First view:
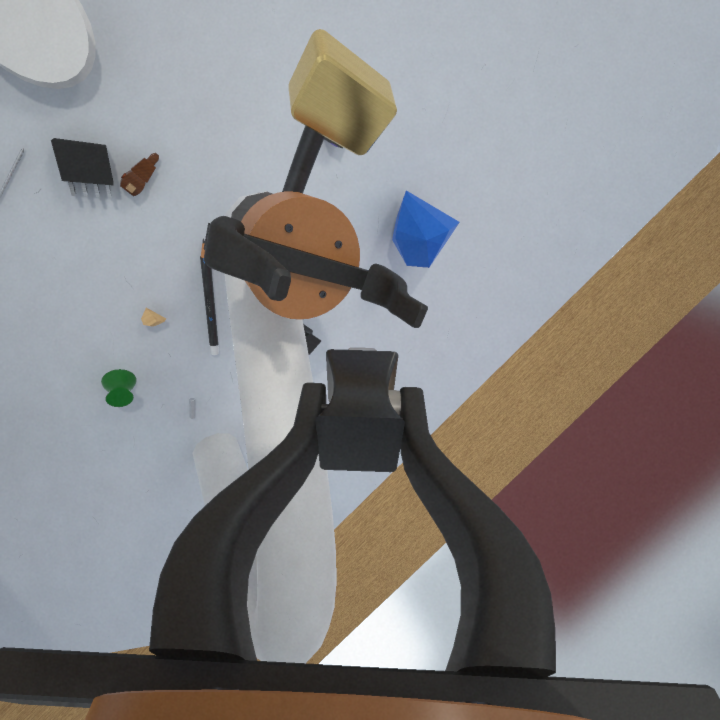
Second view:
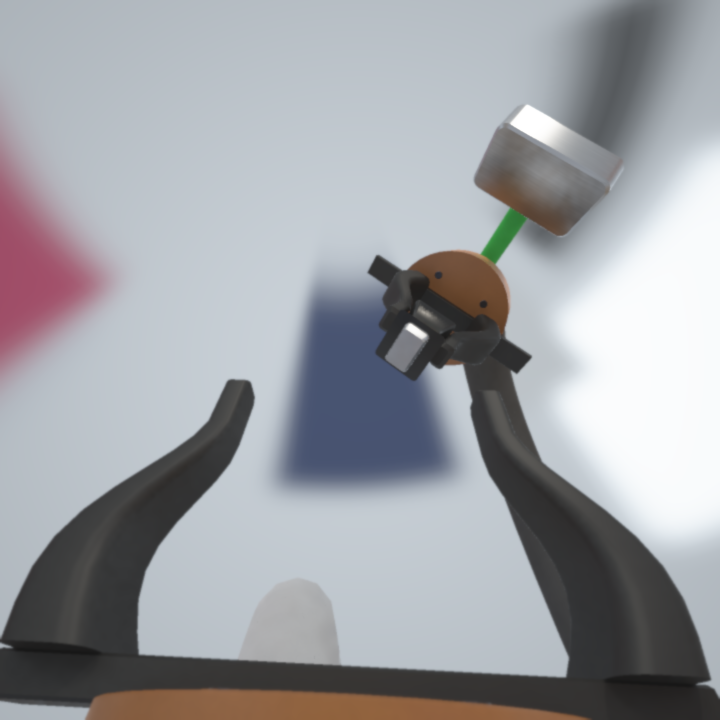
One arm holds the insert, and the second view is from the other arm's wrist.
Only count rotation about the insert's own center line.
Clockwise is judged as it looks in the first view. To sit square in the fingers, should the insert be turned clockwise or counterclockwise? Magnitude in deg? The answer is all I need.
0 deg
